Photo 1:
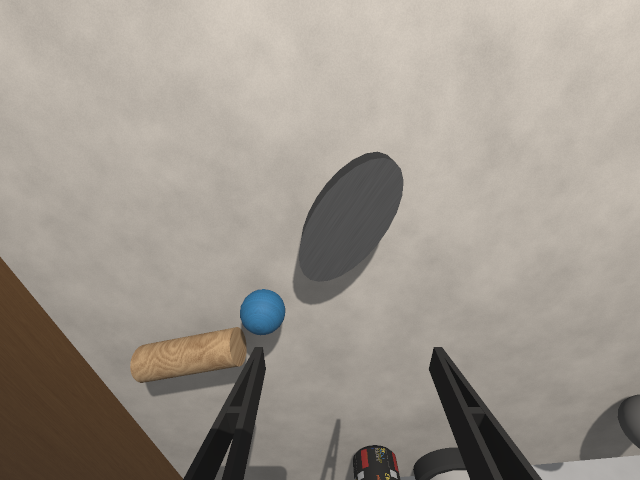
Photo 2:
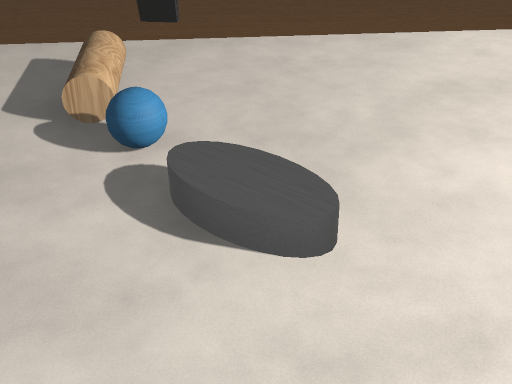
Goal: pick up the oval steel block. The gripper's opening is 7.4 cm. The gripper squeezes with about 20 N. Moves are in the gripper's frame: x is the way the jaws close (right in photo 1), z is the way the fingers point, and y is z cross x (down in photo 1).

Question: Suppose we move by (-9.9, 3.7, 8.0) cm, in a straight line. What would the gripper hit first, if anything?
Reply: The ball
